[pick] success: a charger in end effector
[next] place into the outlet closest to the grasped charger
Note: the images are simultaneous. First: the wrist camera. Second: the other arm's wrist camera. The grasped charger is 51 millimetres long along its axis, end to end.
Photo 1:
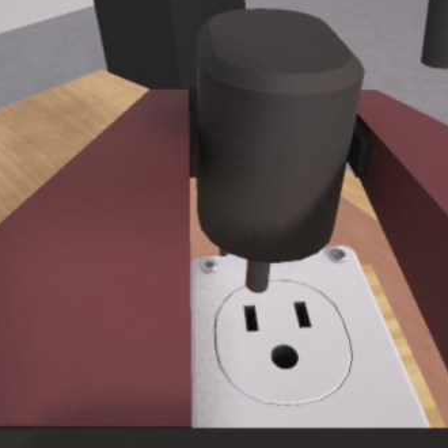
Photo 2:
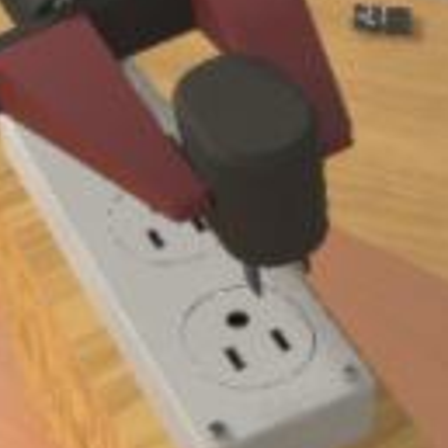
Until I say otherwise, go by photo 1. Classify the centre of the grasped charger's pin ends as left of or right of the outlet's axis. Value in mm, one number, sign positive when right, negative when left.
-5

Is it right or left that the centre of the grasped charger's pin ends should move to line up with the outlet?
Right

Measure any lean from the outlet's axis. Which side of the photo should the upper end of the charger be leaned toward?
The left.

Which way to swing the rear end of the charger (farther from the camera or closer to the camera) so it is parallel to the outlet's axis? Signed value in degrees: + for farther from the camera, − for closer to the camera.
-1

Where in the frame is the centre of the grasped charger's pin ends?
[252, 264]

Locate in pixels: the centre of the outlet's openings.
[280, 334]

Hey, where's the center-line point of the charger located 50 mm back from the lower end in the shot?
[273, 42]

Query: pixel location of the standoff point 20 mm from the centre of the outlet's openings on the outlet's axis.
[278, 274]

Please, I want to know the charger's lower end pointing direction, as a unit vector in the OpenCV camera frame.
[0.00, 0.88, 0.48]

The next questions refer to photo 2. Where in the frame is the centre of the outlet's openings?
[248, 335]

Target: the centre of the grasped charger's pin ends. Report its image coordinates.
[268, 263]

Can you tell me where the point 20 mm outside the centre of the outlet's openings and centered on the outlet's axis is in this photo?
[247, 280]

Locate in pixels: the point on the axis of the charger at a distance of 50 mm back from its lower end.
[244, 105]

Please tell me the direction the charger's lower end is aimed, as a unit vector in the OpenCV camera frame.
[0.14, 0.59, 0.79]

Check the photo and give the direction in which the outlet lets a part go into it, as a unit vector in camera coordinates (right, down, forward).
[0.04, 0.64, 0.77]

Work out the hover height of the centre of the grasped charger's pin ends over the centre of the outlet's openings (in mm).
23 mm

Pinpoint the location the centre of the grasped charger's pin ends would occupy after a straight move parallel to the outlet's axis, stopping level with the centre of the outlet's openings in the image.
[268, 327]

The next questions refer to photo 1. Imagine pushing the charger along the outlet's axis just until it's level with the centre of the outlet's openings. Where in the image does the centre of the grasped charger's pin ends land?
[257, 335]
